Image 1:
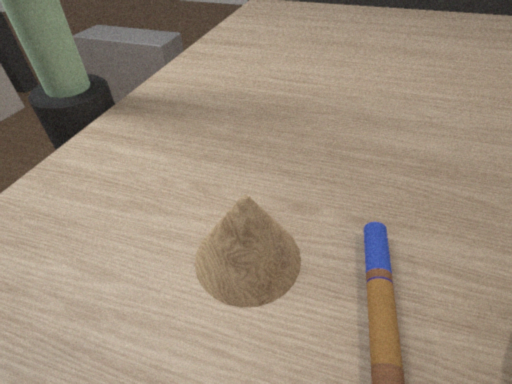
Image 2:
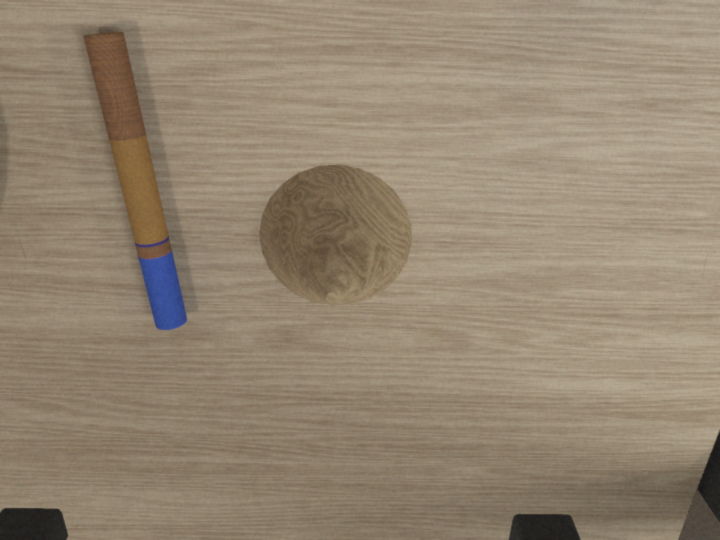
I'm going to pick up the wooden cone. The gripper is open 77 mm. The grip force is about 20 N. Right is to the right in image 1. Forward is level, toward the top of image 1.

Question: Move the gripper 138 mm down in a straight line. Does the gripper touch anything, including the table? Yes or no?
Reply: No
